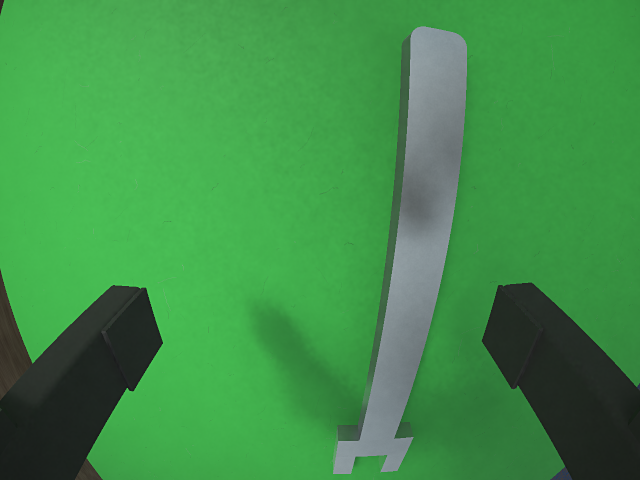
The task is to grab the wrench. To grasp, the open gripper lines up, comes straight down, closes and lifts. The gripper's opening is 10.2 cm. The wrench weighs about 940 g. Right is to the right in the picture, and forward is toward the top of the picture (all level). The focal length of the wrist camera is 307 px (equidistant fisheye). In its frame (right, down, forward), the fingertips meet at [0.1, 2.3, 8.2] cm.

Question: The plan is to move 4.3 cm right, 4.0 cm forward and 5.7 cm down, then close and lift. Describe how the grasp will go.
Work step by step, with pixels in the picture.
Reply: Open fingertips: [303, 155] and [520, 165]
Their height above the table: 0.8 cm
Way in: clear.
The fingers overlap it by 0.7 cm from their tips.
Width at the pads: 2.4 cm
Once gripped, the pads press on it head-on.
Weight: about 940 g
Center of mass: [395, 355], 10.7 cm horizontally from the middle of where it's gripped
That's more twist than the pads can resist.
Answer: It swings in the fingers, since they grip too far from its center of mass.

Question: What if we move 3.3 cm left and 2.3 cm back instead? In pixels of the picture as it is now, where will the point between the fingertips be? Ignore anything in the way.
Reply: [221, 374]

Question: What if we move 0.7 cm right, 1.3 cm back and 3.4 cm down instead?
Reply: [340, 300]

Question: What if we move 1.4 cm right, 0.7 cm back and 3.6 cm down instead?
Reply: [358, 284]
